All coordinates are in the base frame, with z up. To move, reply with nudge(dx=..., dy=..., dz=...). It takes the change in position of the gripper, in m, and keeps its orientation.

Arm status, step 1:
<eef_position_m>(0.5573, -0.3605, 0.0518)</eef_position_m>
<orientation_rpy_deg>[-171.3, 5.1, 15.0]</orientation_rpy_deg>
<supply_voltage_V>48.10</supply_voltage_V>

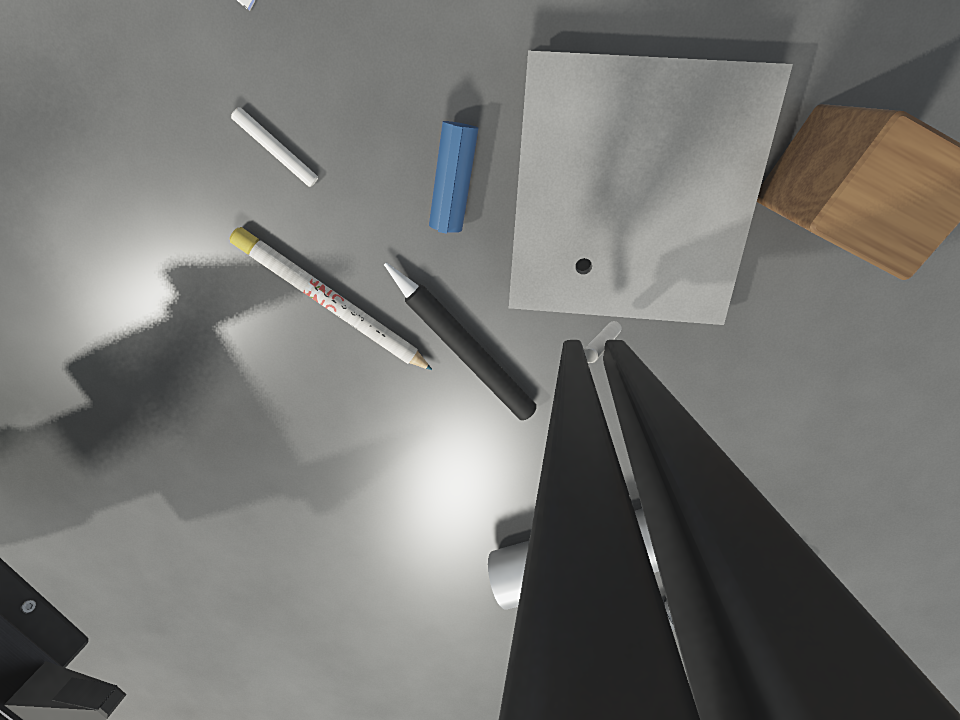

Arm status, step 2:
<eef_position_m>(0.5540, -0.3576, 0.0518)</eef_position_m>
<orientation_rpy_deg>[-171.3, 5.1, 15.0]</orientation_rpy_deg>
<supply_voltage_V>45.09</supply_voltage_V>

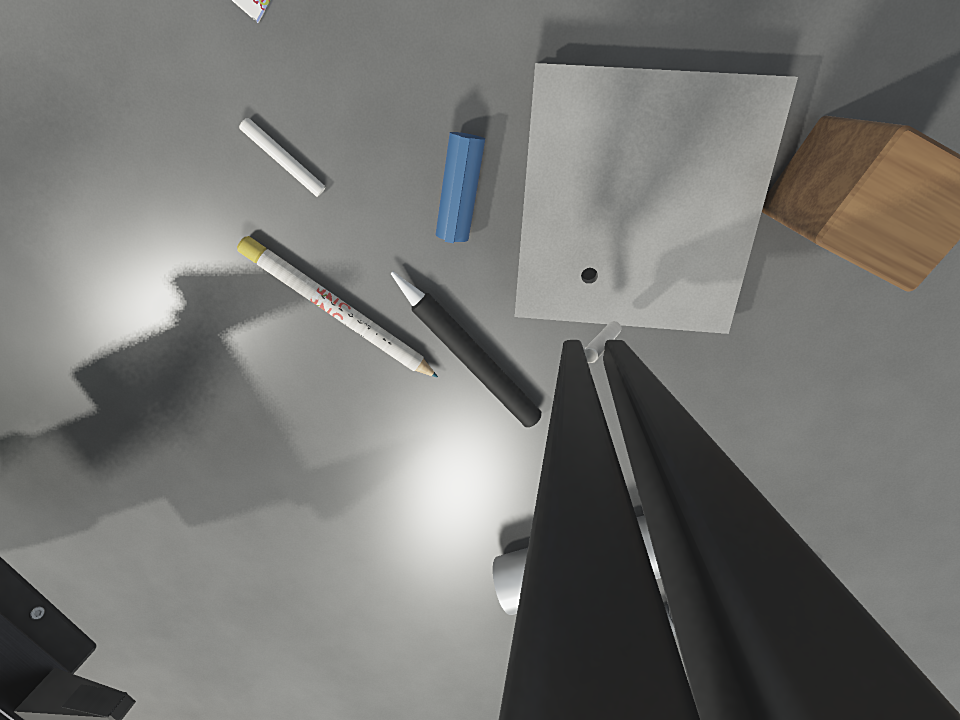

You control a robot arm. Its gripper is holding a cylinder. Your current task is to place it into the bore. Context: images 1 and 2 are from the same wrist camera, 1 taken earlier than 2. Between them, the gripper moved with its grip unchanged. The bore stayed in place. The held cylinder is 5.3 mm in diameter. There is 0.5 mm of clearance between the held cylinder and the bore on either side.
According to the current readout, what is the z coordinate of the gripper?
0.0518

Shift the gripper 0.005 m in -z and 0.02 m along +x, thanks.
nudge(dx=0.0200, dy=0.0000, dz=-0.0050)
